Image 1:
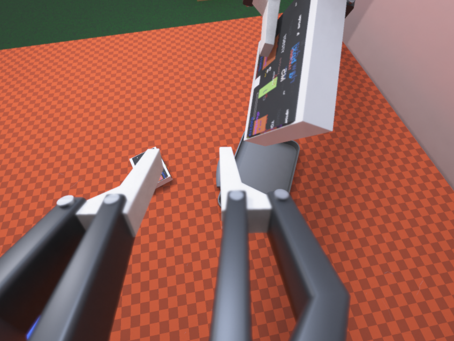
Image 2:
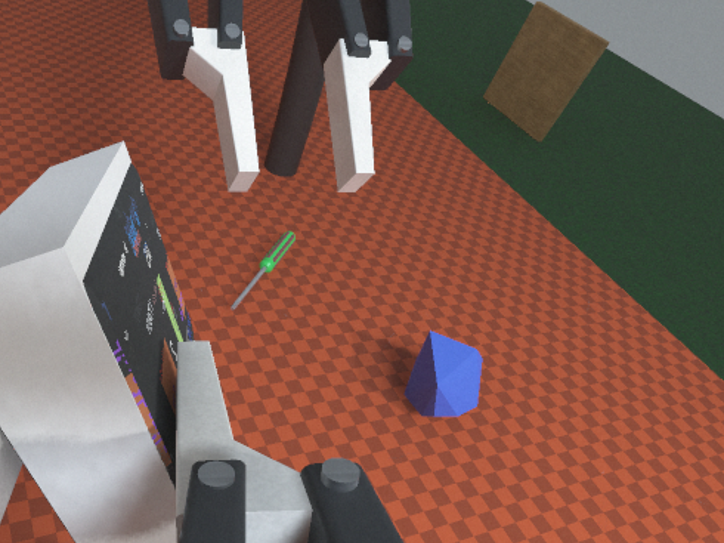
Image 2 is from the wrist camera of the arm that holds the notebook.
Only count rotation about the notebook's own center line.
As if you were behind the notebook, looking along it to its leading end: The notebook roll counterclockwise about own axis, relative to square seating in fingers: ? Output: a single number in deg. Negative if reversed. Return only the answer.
17
